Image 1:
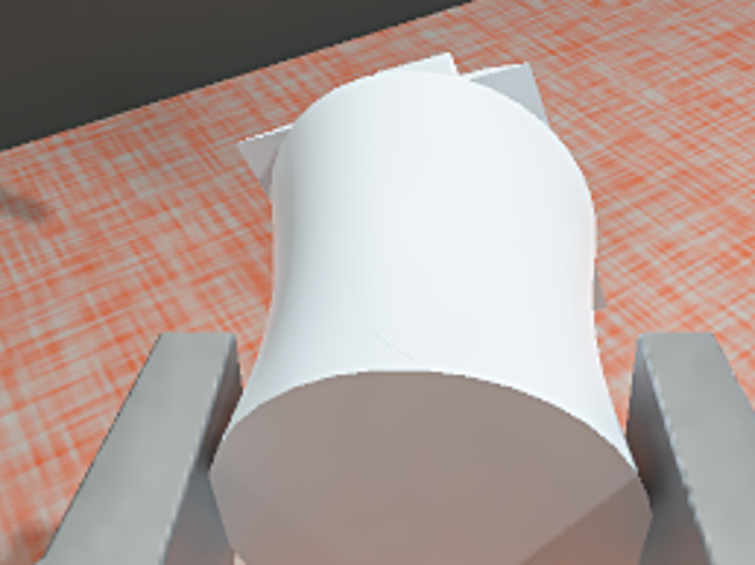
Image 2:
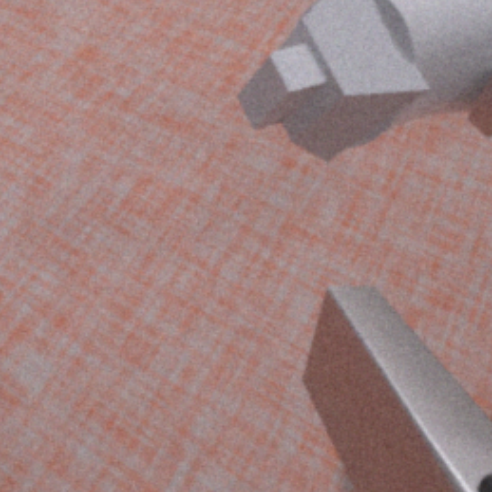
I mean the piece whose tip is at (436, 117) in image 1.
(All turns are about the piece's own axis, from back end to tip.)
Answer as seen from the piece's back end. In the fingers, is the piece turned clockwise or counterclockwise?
counterclockwise
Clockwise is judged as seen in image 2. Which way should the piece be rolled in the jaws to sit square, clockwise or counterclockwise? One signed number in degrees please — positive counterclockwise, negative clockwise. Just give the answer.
18
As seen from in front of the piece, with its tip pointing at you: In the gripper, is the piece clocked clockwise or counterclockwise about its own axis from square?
clockwise
